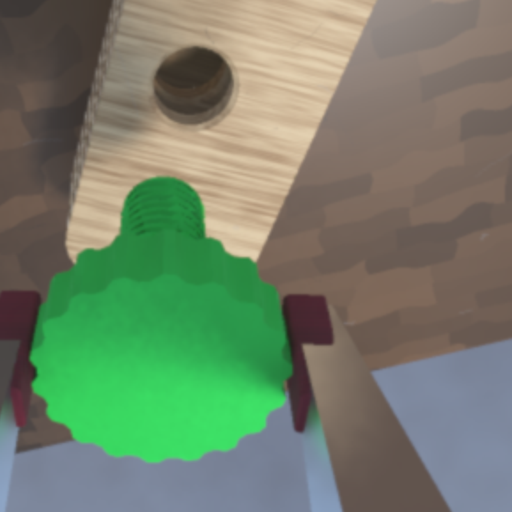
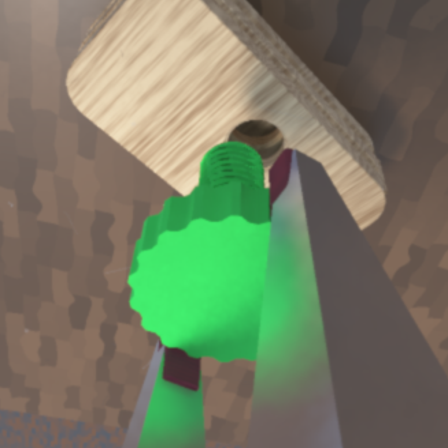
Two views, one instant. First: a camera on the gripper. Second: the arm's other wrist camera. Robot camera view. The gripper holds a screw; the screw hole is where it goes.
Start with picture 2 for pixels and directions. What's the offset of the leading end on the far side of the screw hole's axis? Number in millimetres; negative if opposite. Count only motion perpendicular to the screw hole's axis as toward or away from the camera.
-14.8
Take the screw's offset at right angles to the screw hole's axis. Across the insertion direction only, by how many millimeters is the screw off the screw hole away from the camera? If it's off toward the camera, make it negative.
-14.8 mm
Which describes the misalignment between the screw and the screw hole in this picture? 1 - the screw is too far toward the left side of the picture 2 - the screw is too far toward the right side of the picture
1
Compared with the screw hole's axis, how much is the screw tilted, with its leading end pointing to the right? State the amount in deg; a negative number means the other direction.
-1
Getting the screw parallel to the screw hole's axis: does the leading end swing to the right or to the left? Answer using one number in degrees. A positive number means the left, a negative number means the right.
-1
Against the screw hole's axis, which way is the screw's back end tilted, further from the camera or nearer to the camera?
nearer
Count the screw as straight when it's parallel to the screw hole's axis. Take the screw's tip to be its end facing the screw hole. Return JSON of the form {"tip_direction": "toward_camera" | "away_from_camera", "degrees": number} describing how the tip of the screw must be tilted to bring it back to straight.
{"tip_direction": "toward_camera", "degrees": 2}
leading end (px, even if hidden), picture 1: (162, 210)
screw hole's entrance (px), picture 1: (193, 89)
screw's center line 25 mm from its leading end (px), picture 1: (161, 273)
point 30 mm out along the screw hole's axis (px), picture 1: (202, 144)
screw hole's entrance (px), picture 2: (255, 147)
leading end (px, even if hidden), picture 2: (232, 168)
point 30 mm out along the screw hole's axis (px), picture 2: (254, 196)
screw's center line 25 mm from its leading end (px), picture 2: (230, 216)
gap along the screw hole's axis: 35.9 mm
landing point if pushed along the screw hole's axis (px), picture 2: (235, 110)
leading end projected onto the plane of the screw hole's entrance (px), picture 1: (157, 139)
